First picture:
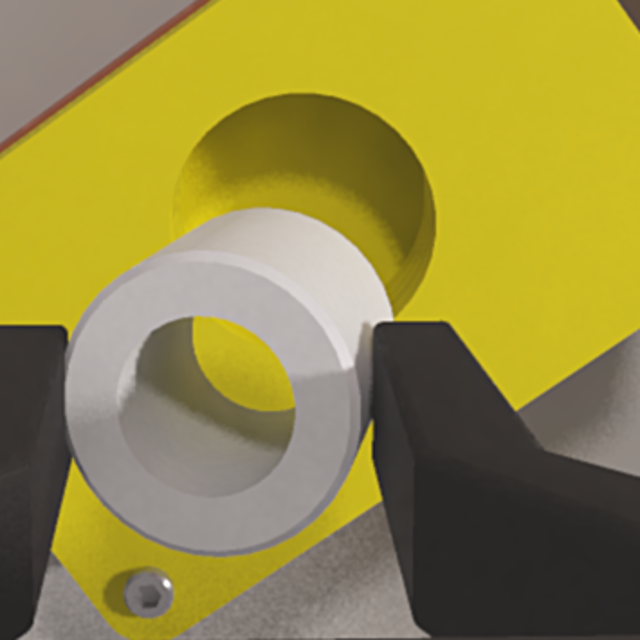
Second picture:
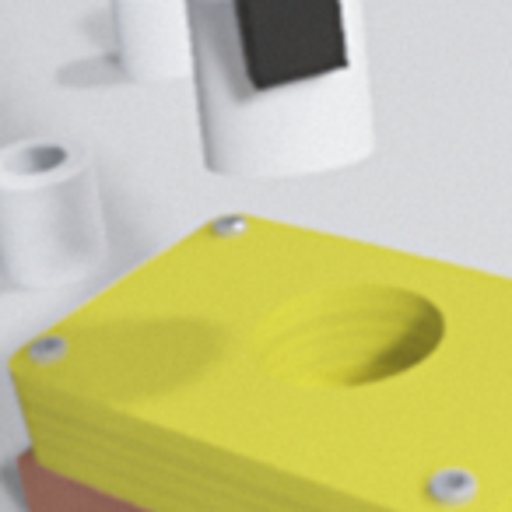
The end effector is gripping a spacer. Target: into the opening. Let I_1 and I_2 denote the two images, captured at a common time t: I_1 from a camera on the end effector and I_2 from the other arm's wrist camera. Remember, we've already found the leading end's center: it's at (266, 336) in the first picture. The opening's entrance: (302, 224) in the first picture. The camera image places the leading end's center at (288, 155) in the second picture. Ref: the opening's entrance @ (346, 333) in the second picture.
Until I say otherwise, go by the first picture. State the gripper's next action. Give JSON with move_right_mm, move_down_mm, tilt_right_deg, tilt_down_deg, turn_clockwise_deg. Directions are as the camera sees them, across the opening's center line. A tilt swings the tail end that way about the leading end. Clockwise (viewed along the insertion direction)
{"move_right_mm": 2.9, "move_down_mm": -3.3, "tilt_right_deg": 10, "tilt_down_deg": 5, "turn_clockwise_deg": 0}
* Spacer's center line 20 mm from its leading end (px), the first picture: (208, 402)
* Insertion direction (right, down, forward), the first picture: [0.05, -0.13, 0.99]
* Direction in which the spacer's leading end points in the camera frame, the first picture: [0.22, -0.05, 0.98]
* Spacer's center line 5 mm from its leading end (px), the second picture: (284, 114)
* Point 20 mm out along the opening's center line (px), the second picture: (326, 191)
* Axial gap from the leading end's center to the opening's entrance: 24.6 mm
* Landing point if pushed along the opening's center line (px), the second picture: (315, 329)
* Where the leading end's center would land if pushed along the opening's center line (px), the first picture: (271, 257)

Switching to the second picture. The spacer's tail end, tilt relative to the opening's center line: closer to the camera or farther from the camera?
Farther

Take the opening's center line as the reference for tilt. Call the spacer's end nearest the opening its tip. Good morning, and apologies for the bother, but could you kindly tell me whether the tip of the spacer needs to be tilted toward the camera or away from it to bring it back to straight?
Away

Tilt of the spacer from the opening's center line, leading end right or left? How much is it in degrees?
Left, 2°
